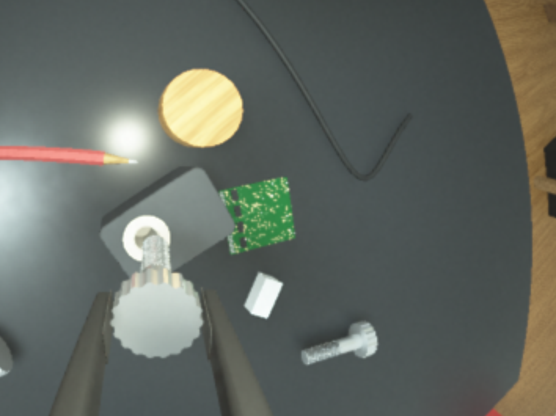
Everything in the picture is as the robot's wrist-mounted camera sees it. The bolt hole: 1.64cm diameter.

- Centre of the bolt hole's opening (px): (146, 239)
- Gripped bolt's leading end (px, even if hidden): (155, 246)
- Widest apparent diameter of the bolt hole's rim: 25 px
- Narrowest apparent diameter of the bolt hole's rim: 24 px
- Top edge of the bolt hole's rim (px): (146, 227)
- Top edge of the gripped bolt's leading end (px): (155, 235)
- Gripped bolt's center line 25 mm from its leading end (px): (155, 264)
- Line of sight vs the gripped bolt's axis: 23°
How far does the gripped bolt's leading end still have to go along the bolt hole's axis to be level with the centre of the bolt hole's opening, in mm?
Unclear when looking along the axis: probably 3 to 28 mm. A side view would help.
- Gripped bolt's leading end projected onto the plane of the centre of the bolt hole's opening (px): (151, 238)
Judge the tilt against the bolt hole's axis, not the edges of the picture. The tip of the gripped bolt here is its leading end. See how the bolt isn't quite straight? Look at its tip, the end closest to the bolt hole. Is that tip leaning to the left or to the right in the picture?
Right
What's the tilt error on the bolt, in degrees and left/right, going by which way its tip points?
7° right
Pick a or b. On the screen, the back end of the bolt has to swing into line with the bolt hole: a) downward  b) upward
b
